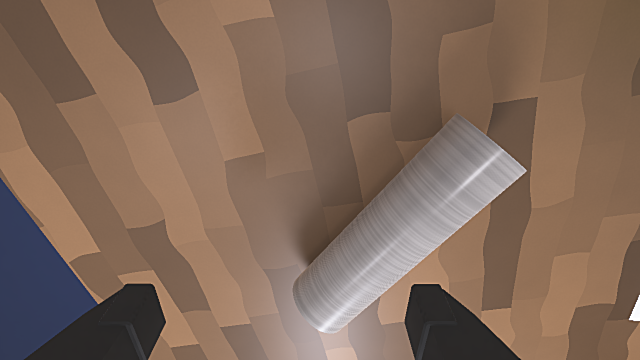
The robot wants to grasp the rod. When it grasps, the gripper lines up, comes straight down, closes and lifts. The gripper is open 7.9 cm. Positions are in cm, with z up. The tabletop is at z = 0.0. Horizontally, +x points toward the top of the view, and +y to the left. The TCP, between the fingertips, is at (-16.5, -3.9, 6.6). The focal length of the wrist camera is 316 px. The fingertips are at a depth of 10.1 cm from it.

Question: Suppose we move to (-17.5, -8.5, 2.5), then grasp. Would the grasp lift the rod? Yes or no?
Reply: No

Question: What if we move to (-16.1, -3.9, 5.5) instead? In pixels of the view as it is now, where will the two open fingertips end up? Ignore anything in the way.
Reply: (172, 269) and (402, 270)

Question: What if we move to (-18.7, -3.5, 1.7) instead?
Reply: (206, 253) and (367, 253)
